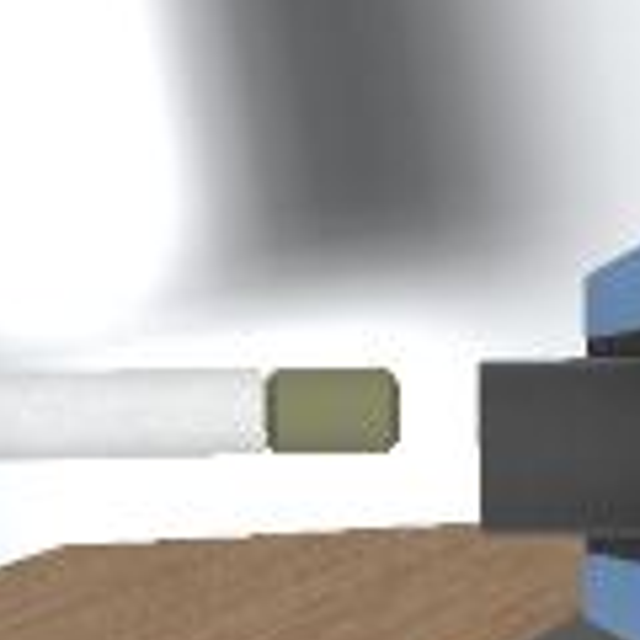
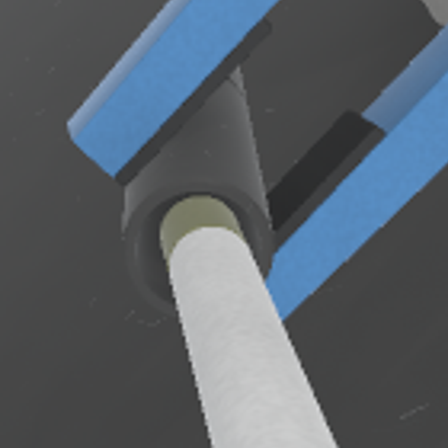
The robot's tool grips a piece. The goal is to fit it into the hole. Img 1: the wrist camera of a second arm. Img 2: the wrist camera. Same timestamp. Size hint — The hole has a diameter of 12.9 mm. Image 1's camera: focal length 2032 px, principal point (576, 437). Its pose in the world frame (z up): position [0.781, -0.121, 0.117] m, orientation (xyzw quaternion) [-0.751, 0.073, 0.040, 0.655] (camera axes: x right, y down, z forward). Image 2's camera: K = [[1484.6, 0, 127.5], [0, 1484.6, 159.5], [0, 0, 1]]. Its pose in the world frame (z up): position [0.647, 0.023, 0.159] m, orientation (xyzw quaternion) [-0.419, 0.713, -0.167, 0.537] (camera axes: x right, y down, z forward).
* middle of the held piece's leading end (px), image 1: (398, 410)
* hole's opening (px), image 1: (479, 449)
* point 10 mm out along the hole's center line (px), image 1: (364, 451)
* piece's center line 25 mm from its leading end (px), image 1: (97, 414)
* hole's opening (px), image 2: (198, 251)
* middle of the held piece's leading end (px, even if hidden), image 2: (198, 231)
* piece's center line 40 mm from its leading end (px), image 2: (254, 393)
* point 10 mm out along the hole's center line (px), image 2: (200, 290)
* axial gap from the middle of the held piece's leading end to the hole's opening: 6.9 mm
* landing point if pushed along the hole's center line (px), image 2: (196, 206)
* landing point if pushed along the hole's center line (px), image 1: (479, 409)
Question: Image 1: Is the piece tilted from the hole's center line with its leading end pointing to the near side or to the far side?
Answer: far side
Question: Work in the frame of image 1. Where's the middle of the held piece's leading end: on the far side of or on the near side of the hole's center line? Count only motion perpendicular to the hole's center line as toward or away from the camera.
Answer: near side
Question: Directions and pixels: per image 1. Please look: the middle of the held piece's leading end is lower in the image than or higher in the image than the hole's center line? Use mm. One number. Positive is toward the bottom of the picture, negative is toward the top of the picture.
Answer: -3.5
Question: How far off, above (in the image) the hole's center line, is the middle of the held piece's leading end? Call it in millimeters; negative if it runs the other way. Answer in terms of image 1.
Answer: +3.5
